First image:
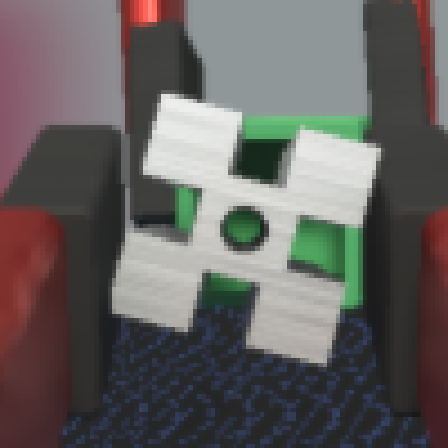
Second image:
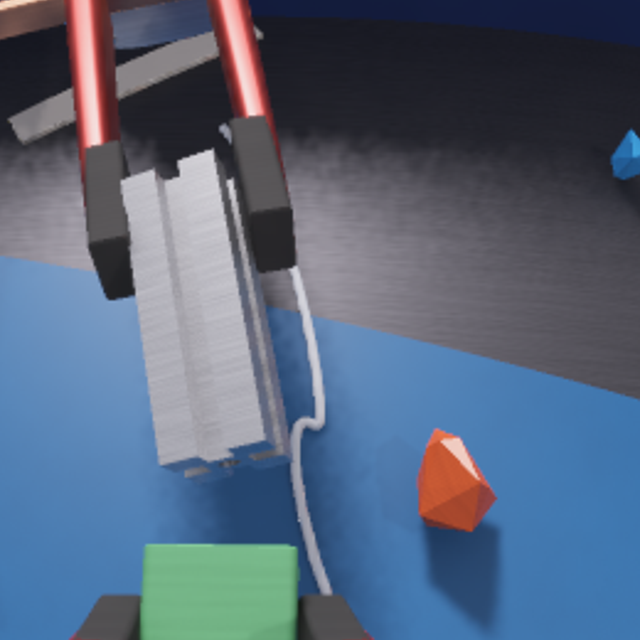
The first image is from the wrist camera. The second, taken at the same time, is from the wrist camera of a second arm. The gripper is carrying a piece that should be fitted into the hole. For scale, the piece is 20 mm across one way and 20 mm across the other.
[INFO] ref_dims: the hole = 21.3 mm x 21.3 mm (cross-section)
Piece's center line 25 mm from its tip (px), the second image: (209, 340)
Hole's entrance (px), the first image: (268, 214)
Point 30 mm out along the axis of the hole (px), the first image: (226, 235)
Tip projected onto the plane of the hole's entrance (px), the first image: (268, 212)
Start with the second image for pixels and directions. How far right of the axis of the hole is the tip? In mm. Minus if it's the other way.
0.0
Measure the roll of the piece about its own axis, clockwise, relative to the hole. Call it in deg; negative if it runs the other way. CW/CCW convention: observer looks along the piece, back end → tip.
+14
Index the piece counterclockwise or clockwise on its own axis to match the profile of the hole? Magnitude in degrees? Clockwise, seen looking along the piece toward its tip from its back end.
14° counterclockwise
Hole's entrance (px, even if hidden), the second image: (226, 560)
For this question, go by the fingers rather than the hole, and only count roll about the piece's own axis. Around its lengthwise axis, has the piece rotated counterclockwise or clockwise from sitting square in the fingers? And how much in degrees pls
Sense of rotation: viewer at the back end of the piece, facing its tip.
14° clockwise
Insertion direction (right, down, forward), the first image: [0.14, 0.05, 0.99]
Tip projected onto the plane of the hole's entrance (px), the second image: (226, 560)
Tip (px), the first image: (243, 224)
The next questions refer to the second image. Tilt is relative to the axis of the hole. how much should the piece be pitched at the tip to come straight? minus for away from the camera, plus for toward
+4°
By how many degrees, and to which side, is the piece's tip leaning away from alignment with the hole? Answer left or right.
11 degrees, right
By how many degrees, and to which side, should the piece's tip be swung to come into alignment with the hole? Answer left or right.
11 degrees, left
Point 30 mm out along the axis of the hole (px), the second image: (231, 406)
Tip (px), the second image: (229, 463)
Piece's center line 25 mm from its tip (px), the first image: (244, 226)
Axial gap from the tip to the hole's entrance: 18.4 mm
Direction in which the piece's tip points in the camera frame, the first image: [-0.04, 0.13, 0.99]
